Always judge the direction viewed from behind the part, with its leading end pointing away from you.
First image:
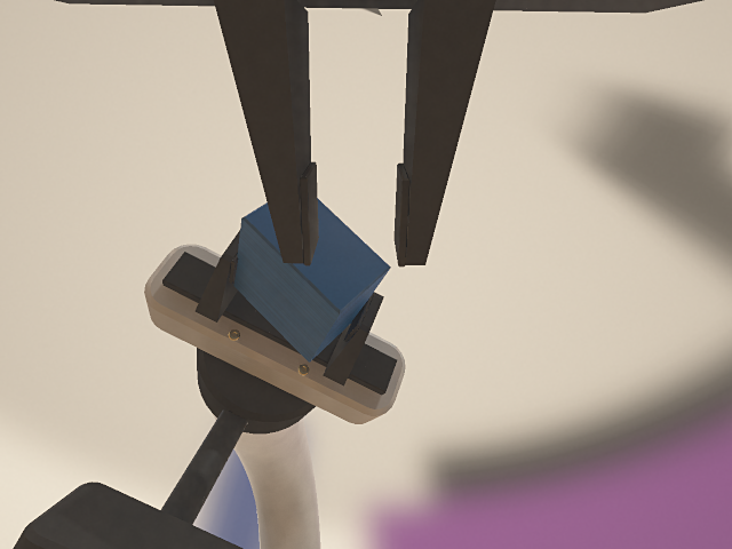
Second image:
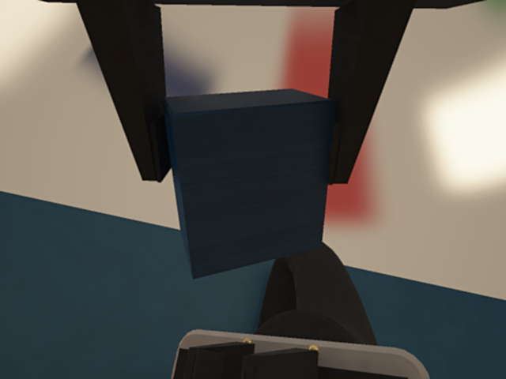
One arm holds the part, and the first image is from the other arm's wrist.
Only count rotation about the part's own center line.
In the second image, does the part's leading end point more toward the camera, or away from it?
Away
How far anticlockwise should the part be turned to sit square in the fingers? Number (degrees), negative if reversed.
-20
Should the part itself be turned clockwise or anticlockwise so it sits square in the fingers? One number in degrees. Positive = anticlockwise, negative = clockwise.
-20
